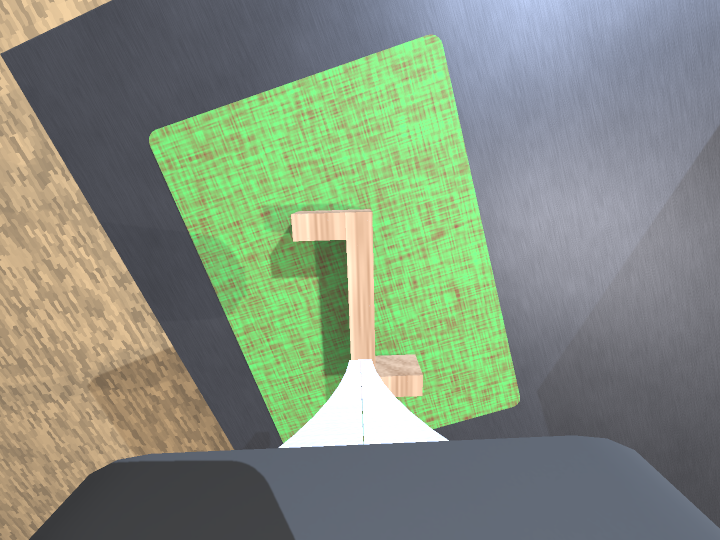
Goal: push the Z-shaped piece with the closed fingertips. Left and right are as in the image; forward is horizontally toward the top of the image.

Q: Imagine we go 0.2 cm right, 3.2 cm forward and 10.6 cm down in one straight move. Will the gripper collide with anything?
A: Yes
